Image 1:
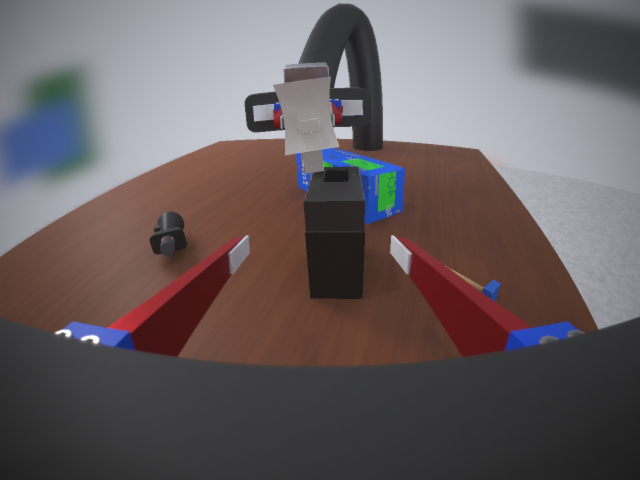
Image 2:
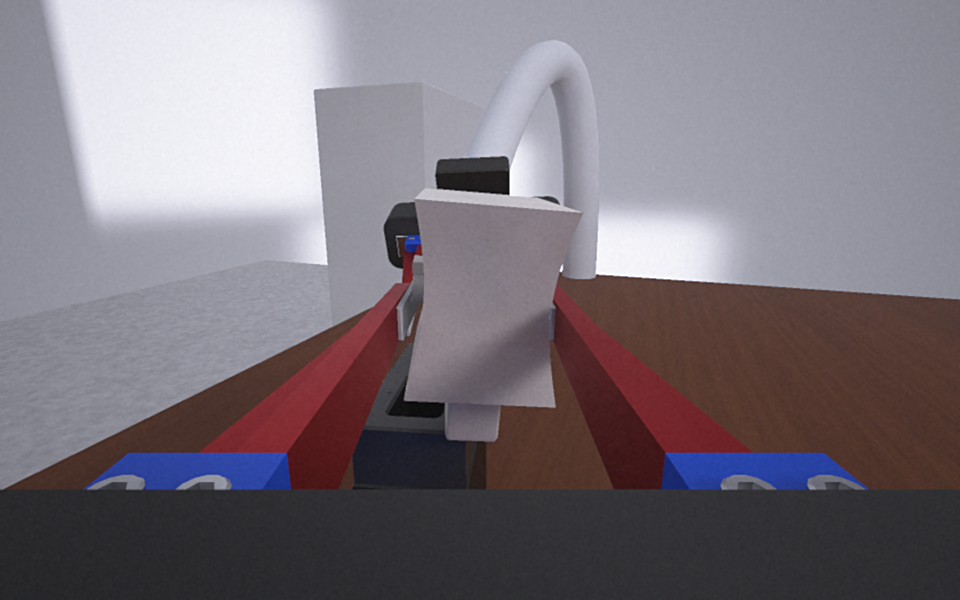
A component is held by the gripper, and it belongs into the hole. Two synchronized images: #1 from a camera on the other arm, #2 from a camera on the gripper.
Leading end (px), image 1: x=313, y=167
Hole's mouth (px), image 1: x=336, y=174
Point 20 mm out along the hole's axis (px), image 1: x=335, y=150
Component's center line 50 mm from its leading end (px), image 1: x=304, y=109
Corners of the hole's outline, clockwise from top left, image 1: x=325, y=169, x=348, y=169, x=348, y=181, x=323, y=181
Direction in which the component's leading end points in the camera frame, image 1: [0.13, 0.87, 0.48]
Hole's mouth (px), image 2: x=422, y=393
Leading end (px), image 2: x=469, y=416
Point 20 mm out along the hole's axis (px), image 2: x=421, y=344
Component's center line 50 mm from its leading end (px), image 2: x=482, y=273
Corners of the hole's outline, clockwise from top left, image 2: x=409, y=374, x=453, y=376, x=439, y=417, x=386, y=414
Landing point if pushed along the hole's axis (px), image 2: x=469, y=420
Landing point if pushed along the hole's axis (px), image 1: x=313, y=169
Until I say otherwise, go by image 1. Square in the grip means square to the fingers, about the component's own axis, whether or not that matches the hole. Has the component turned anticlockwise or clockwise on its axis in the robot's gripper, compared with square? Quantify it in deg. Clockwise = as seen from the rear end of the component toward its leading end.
Anticlockwise, 4°
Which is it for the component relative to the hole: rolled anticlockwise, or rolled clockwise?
Anticlockwise
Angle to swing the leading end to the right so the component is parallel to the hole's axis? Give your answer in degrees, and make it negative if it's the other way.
-5
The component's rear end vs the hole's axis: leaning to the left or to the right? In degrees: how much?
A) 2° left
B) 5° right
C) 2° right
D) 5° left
D
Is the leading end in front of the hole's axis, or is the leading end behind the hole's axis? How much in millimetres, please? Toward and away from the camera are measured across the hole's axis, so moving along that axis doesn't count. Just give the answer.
Behind, 19 mm
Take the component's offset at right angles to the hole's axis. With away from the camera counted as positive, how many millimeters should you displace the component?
-19 mm
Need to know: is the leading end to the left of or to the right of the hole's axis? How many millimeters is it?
Left, 19 mm
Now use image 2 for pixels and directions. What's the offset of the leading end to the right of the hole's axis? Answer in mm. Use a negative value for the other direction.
+16
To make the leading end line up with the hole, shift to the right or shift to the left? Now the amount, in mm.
Left, 16 mm
